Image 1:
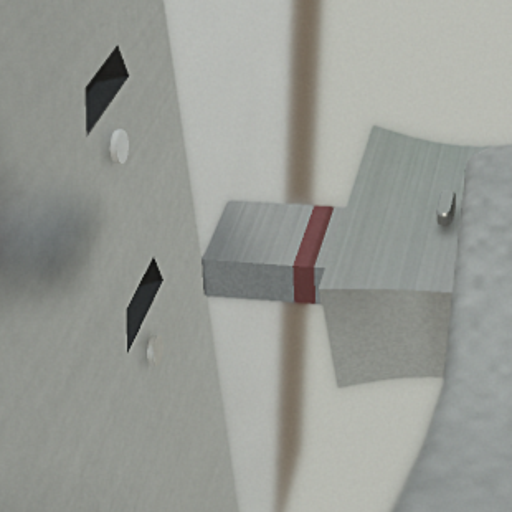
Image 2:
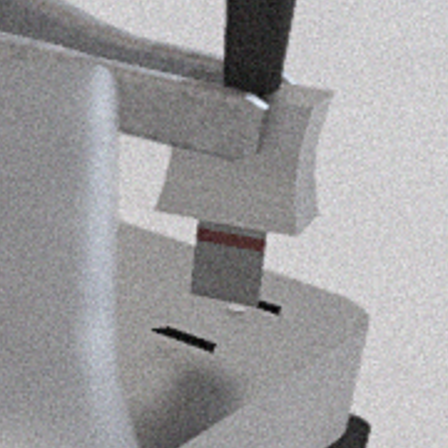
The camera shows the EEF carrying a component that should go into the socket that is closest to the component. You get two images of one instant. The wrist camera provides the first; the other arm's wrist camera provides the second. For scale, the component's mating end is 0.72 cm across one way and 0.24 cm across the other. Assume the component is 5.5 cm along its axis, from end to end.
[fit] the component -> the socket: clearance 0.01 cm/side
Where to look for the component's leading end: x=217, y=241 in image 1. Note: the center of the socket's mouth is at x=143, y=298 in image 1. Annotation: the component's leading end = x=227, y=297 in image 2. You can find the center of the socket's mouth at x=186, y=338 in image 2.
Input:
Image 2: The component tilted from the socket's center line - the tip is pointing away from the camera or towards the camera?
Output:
Towards

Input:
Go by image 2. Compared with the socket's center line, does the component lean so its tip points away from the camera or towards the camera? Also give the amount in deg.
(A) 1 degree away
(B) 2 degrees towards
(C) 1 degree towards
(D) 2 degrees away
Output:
B

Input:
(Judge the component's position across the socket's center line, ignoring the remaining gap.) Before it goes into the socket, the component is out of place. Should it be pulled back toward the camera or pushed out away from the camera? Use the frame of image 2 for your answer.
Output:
Pulled back

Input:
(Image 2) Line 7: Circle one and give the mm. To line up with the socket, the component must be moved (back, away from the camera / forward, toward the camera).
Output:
Forward, toward the camera, 1.6 mm

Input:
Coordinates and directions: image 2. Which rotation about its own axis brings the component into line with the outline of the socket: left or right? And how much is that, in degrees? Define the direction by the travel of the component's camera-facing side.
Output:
Left, 10 degrees

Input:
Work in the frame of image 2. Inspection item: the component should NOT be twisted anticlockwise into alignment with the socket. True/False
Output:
True

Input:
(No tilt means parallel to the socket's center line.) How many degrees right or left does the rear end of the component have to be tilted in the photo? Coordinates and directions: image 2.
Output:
4° right.

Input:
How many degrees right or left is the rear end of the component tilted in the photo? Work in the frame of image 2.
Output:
4° left.
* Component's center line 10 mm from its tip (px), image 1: x=370, y=252
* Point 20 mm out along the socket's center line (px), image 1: x=456, y=306
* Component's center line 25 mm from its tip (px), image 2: x=254, y=57
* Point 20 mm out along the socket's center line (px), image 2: x=220, y=153
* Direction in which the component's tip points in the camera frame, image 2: [-0.06, 0.94, 0.33]
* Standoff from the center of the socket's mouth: 4.5 mm
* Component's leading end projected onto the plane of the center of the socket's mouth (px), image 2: x=219, y=338
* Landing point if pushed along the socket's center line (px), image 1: x=148, y=240

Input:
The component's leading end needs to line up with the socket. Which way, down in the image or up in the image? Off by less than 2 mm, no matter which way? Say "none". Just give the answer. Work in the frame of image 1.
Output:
Down

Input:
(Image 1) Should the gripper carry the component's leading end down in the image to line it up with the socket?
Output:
Yes

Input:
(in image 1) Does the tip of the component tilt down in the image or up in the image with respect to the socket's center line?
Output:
Up

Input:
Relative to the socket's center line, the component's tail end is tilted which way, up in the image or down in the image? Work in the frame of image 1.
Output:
Down
